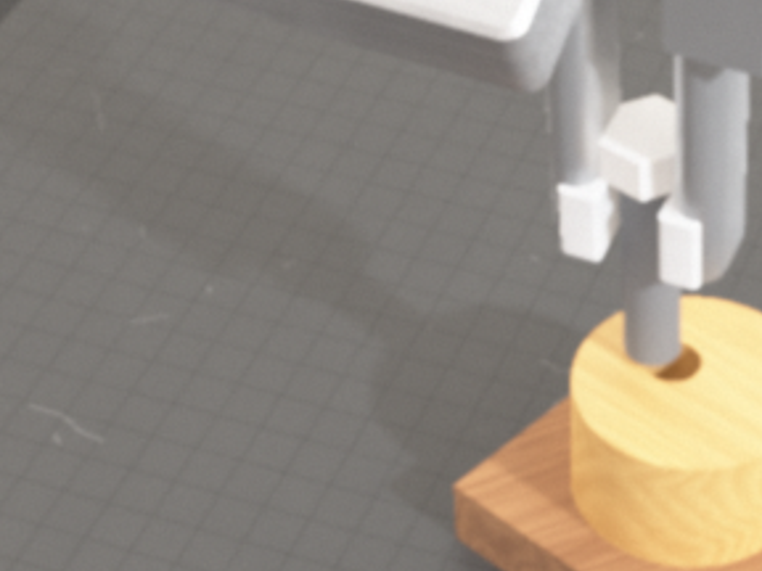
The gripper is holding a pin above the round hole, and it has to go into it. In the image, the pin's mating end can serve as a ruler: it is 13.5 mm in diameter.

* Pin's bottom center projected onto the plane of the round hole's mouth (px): [652, 354]
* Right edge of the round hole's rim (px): [702, 362]
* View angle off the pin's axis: 44°
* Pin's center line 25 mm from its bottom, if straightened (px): [655, 266]

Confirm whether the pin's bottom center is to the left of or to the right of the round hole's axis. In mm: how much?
5 mm left

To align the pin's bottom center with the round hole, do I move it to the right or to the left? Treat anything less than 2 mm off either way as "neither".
Right
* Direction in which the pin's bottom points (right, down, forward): [0.02, 0.69, 0.73]

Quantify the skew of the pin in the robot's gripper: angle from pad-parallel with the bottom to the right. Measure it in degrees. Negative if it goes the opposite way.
2

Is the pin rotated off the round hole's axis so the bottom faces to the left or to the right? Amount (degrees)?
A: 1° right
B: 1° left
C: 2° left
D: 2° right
D

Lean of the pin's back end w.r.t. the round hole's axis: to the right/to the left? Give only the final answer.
Left
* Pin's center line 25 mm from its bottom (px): [651, 267]
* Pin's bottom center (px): [652, 345]
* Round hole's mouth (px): [672, 361]
